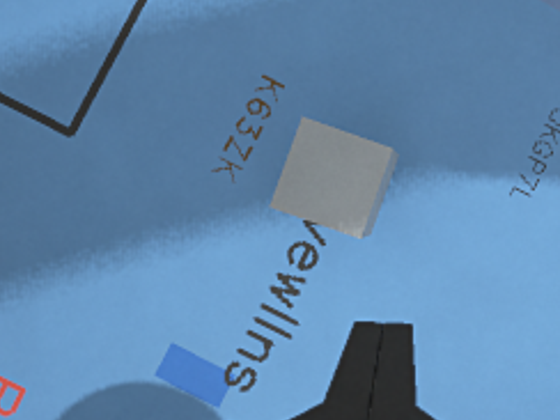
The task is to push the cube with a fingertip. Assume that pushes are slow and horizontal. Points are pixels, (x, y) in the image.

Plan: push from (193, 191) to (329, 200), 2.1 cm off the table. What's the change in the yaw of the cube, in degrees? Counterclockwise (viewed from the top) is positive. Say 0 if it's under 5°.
31
